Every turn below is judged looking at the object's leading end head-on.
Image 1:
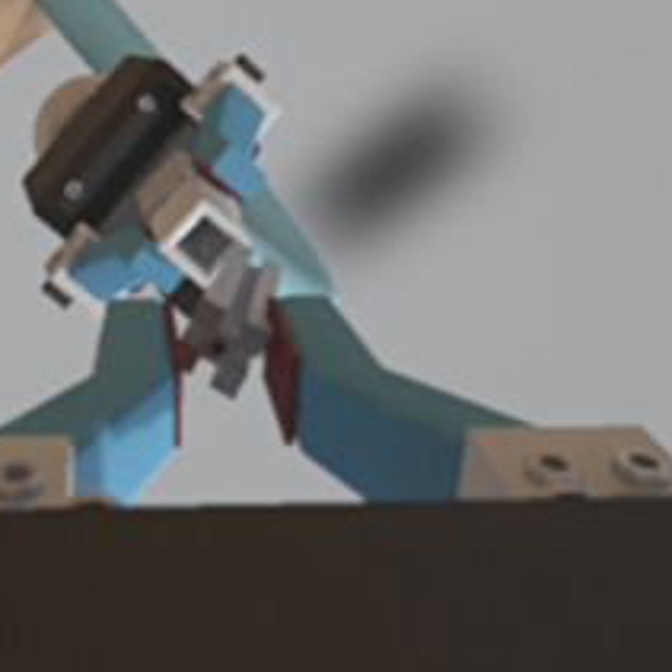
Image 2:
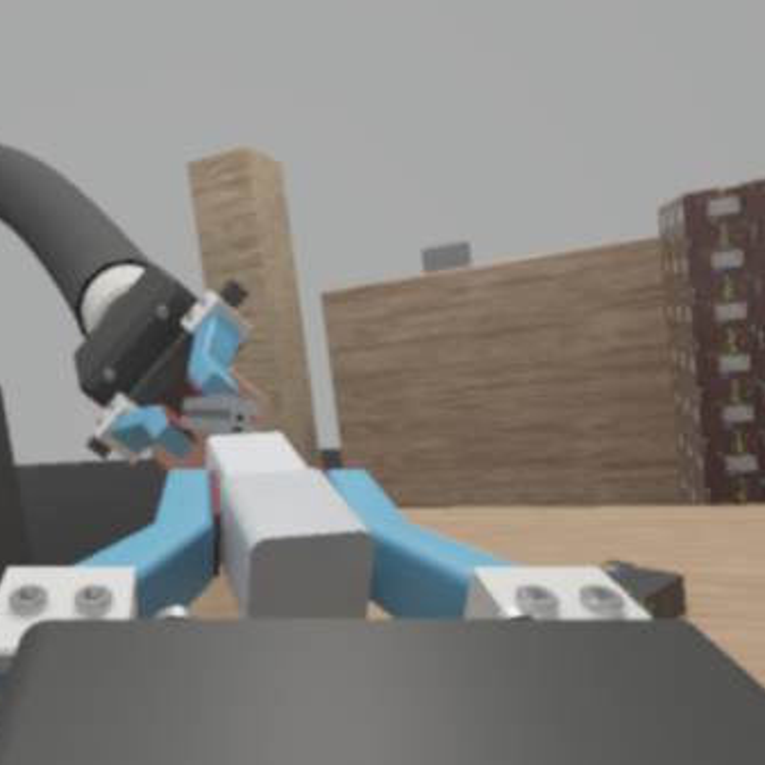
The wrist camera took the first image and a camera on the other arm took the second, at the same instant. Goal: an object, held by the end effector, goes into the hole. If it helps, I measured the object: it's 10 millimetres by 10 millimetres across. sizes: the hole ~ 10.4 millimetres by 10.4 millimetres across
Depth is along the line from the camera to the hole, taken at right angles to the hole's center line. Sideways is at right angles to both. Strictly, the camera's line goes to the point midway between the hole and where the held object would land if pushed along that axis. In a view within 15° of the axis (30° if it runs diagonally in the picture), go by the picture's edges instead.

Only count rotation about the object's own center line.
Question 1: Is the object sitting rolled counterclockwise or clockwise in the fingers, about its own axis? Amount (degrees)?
Counterclockwise, 29°
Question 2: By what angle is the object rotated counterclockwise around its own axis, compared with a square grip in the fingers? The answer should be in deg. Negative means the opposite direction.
29
